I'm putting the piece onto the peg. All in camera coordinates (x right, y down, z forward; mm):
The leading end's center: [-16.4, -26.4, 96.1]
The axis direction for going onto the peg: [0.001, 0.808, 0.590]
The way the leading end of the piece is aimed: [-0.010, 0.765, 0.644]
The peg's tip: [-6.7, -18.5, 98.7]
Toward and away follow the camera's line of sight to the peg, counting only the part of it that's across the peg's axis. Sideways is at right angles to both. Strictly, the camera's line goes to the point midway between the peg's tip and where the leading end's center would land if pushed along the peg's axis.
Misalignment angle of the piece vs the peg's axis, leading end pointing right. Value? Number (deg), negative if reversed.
0
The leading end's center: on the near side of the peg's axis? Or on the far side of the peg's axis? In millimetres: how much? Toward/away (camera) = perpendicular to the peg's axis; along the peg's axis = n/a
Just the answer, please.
far side, 4 mm
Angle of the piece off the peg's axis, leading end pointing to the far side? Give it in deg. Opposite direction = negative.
4
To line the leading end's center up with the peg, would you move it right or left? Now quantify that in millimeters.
right, 9 mm
